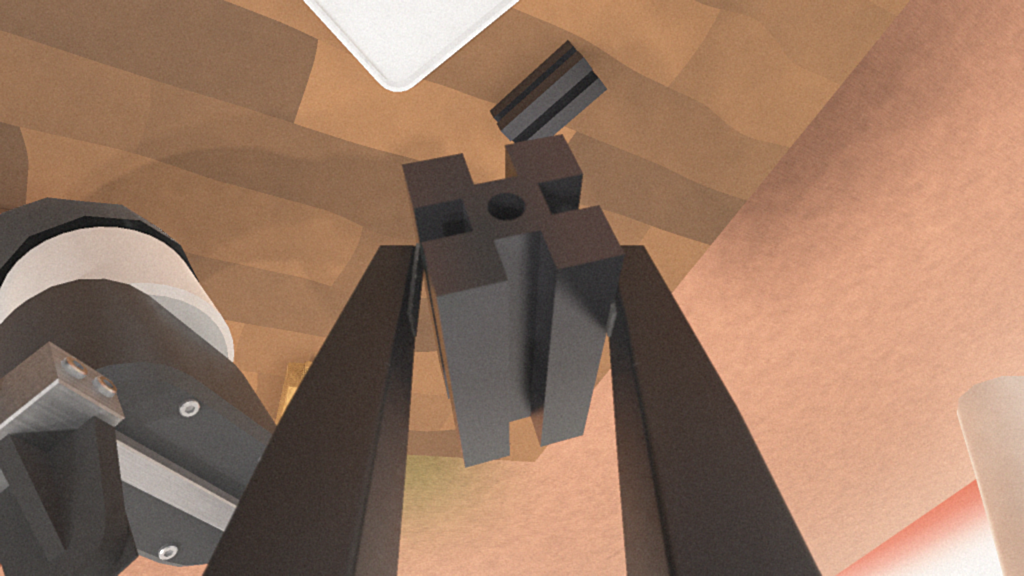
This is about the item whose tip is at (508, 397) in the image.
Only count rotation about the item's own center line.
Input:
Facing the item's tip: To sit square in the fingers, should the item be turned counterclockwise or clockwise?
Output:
Counterclockwise
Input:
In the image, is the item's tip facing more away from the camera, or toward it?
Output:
Away
